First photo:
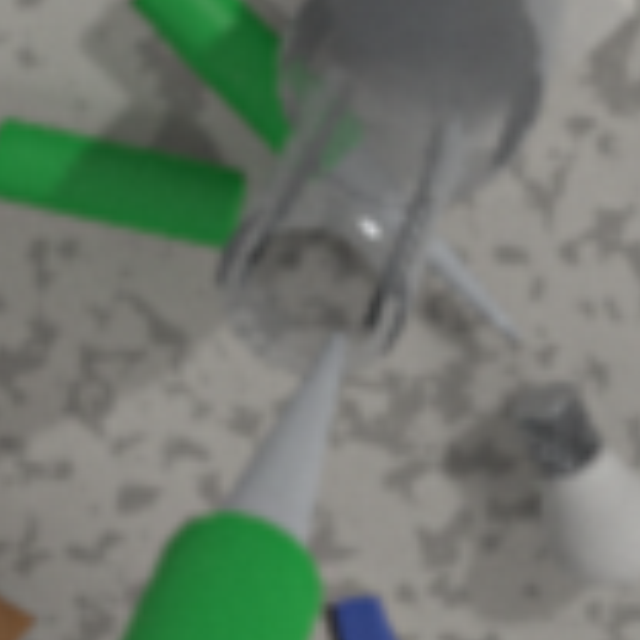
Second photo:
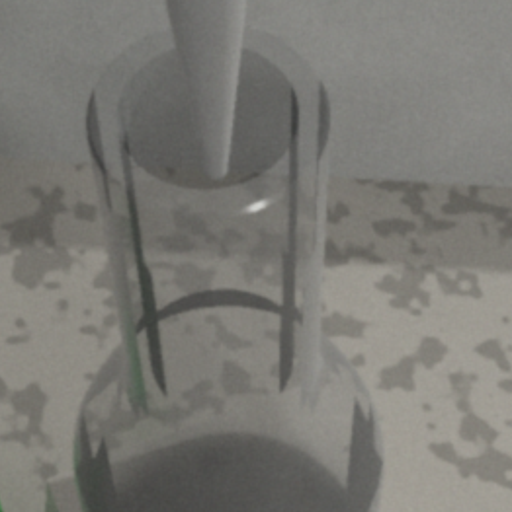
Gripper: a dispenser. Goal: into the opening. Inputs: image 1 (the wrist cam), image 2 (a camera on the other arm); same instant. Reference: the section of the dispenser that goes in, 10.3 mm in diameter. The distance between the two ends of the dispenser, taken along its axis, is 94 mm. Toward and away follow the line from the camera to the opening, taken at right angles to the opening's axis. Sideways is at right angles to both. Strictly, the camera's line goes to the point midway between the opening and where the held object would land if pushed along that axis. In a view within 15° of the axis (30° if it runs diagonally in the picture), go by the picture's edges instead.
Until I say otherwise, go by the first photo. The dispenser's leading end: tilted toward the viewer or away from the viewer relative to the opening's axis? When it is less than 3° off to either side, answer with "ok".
ok
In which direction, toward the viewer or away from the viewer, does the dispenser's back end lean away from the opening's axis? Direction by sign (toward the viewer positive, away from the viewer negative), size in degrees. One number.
0
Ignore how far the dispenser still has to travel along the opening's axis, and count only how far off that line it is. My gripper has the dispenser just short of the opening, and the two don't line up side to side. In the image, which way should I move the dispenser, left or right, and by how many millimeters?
Left, 5 mm
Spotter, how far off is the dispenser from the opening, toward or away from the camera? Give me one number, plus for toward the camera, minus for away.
-4 mm
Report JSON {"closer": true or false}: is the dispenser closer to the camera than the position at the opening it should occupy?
{"closer": false}
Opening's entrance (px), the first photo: [311, 293]
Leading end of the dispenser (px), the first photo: [338, 339]
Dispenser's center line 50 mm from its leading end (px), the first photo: [236, 592]
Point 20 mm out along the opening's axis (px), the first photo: [272, 378]
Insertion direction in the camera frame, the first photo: [0.09, -0.38, 0.92]
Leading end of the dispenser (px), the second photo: [215, 169]
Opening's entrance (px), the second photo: [207, 113]
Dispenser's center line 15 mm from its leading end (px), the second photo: [209, 65]
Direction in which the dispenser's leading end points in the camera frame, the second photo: [0.10, 0.56, 0.82]
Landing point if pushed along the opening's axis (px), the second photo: [215, 170]
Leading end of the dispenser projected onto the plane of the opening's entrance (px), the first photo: [338, 339]
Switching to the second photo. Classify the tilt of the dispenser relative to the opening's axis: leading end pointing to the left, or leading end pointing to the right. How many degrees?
0°
